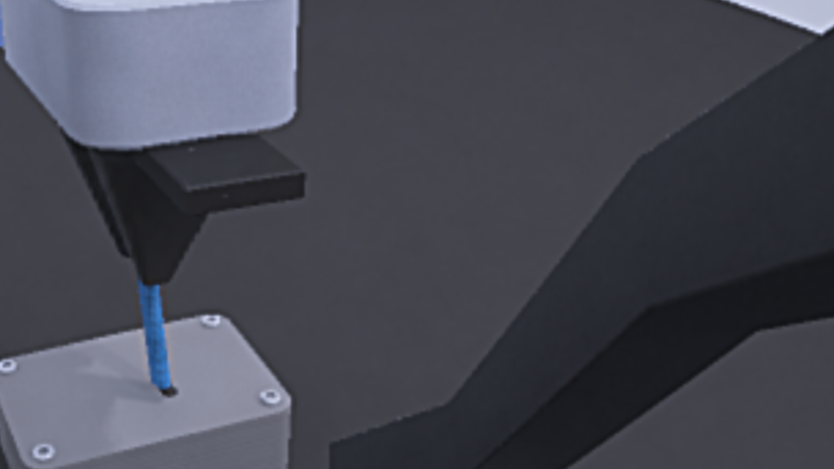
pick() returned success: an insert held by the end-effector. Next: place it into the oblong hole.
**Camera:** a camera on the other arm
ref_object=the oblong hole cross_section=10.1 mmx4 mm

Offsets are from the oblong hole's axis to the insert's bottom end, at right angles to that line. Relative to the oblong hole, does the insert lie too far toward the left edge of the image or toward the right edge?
It lies too far toward the left edge.
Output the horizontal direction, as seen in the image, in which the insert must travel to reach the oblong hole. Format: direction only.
right
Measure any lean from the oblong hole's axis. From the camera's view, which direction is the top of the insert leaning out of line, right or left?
Left
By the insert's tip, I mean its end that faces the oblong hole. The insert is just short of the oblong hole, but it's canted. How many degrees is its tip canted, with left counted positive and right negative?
-5°
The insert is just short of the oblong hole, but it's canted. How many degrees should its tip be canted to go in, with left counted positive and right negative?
+5°
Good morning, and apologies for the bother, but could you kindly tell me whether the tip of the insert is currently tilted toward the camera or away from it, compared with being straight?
Toward
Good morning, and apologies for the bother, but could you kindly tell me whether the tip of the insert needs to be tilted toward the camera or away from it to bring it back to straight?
Away
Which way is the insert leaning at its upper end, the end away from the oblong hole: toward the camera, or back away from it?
Back away from it
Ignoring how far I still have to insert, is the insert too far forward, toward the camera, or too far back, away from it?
It's too far forward.
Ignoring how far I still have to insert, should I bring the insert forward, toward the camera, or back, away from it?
I should bring it back.
